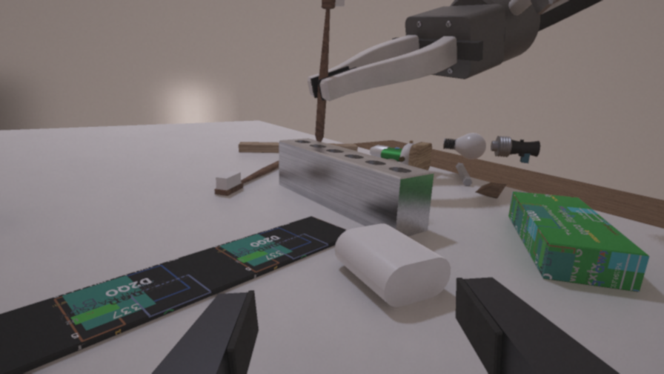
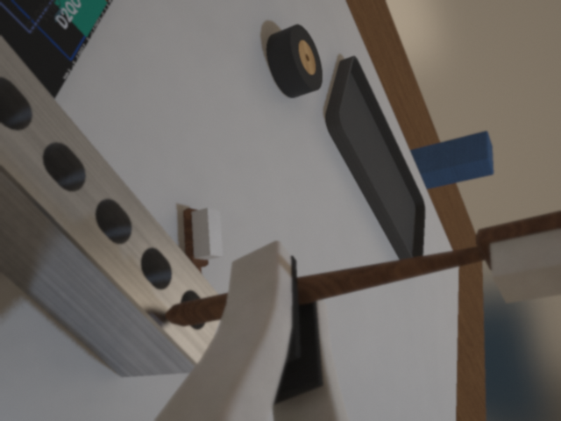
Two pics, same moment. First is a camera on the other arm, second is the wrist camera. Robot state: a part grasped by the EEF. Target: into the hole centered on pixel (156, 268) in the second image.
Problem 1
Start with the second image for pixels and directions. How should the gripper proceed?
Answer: Tilt the part's tail end 3 degrees down in the image and 3 degrees away from the camera, pivoting on its leading end. Move the part 15.6 mm up in the image and 2.2 mm towards the camera. Then slide it straight in.
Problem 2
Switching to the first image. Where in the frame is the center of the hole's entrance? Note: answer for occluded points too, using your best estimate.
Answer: [318, 146]
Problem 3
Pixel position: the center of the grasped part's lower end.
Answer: [319, 141]
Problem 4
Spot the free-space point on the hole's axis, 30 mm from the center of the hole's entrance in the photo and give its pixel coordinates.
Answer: [319, 105]
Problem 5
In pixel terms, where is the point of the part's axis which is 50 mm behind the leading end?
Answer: [323, 76]
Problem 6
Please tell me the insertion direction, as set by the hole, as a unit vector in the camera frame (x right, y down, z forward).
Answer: [-0.04, 0.96, 0.28]
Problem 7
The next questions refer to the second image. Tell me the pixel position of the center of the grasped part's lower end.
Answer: [170, 317]
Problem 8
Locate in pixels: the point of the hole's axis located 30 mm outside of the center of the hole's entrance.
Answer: [235, 253]
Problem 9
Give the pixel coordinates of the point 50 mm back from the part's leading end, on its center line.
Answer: [306, 289]
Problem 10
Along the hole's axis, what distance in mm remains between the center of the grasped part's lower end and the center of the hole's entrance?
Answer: 1.1 mm
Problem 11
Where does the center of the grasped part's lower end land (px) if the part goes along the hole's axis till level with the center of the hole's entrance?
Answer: [168, 317]
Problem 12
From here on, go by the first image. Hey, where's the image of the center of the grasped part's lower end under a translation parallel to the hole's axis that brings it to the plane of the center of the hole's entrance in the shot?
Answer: [318, 142]
